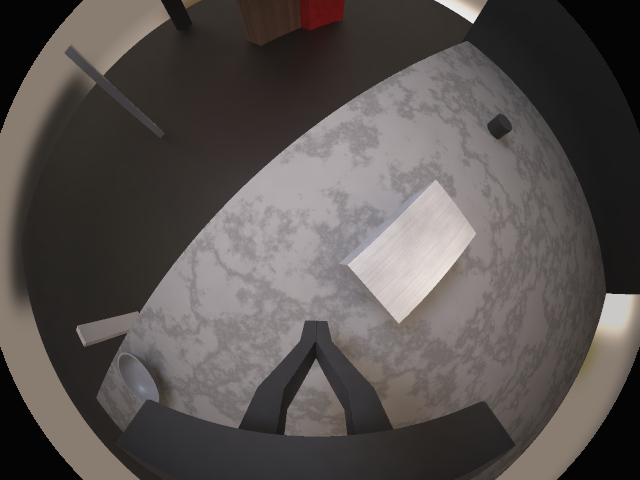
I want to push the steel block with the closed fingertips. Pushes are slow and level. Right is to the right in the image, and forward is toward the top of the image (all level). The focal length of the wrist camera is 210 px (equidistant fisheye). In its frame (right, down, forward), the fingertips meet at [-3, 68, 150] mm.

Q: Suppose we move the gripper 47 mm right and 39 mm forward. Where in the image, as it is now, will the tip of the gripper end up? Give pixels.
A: [377, 278]

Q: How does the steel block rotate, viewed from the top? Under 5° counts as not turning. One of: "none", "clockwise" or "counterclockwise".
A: none

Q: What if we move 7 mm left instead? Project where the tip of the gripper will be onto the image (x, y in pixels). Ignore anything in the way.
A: [306, 329]
